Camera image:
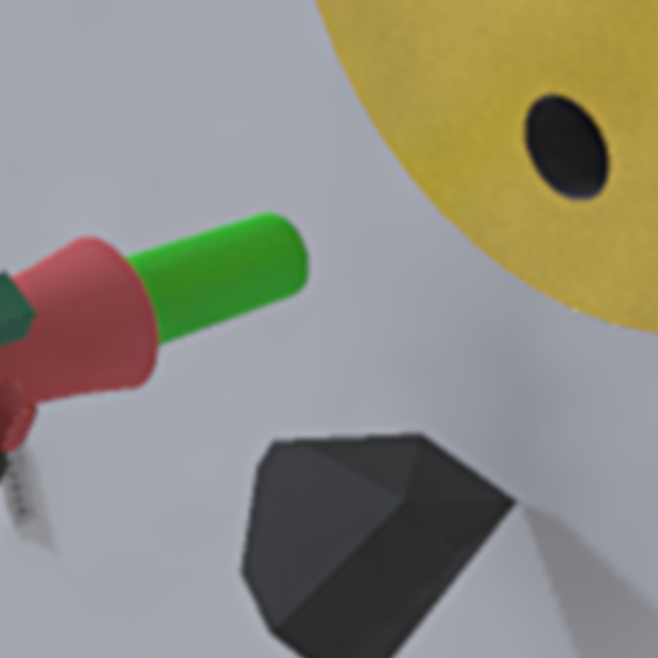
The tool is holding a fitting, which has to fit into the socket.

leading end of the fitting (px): [281, 253]
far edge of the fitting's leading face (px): [258, 265]
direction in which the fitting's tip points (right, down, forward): [0.58, -0.28, 0.76]
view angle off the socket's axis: 47°
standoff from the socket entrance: 7.9 mm
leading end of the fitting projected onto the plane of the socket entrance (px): [342, 223]
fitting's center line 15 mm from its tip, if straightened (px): [152, 317]
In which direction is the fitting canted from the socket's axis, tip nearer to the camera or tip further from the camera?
further
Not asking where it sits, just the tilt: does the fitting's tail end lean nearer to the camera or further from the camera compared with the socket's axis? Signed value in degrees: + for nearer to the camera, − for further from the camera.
4
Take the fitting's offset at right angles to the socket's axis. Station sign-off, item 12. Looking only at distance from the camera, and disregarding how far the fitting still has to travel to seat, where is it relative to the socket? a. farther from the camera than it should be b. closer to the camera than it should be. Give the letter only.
a
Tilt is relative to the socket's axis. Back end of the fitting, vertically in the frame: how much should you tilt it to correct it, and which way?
6°, down
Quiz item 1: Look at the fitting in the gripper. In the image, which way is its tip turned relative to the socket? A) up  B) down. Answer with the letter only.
B
